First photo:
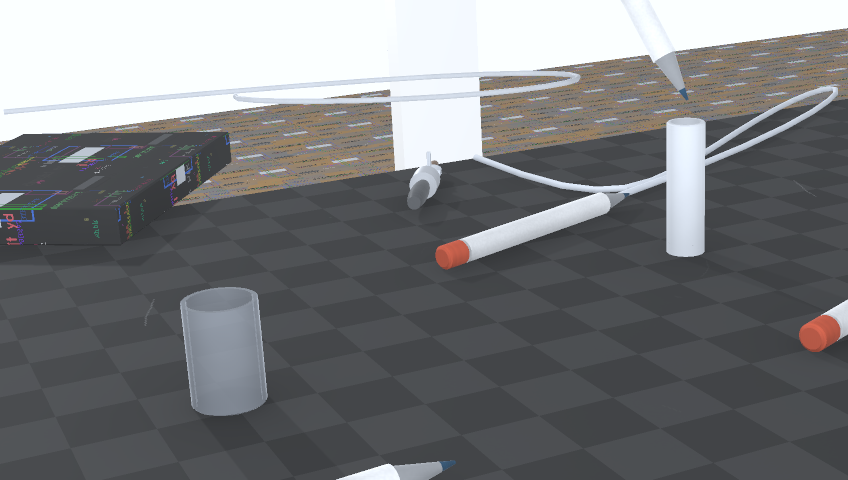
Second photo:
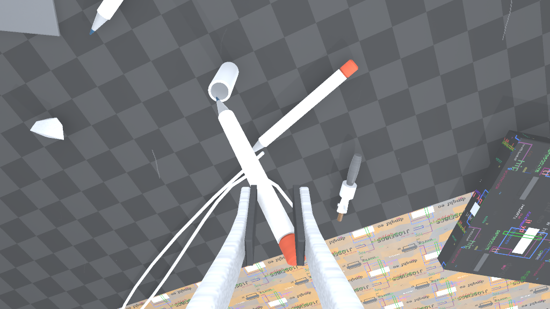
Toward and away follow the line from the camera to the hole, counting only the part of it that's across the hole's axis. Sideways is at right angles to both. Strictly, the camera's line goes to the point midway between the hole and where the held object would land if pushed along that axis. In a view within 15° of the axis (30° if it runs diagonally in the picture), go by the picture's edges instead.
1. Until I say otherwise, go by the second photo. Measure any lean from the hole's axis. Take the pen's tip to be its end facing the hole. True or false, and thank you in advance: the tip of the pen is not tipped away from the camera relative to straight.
True
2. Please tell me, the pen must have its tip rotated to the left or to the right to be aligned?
To the right.
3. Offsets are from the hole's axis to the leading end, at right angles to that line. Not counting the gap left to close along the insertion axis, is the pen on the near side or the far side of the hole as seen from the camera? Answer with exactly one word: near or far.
far
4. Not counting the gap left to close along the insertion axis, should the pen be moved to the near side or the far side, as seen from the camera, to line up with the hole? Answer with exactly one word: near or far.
near
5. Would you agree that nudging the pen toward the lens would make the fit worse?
No
